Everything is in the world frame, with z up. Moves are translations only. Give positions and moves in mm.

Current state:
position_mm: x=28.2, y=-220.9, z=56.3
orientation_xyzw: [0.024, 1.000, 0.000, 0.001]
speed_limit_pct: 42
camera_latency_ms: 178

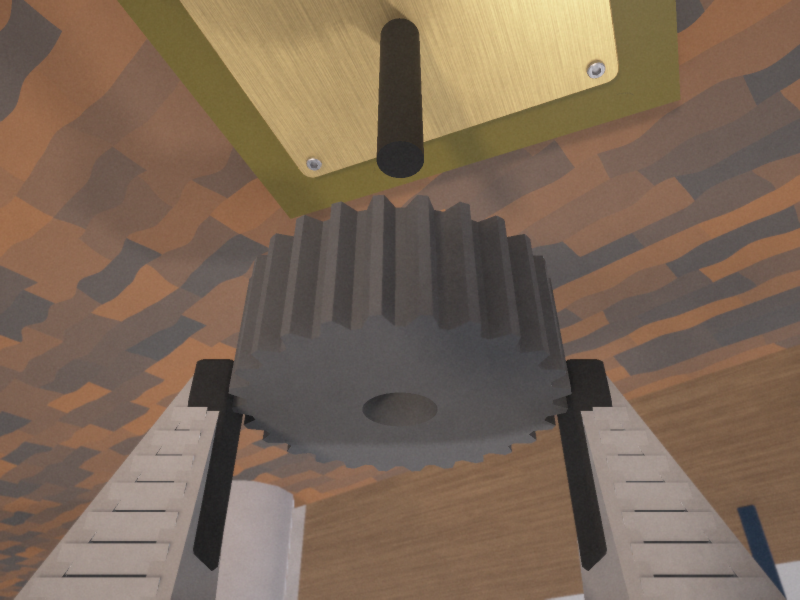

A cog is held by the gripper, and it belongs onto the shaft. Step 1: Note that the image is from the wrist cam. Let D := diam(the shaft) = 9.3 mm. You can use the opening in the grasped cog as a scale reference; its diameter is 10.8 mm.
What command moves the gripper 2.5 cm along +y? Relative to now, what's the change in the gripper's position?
x=0.0, y=25.0, z=0.0
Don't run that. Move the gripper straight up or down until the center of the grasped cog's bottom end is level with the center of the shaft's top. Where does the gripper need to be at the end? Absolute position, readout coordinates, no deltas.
x=28.2, y=-220.9, z=22.0
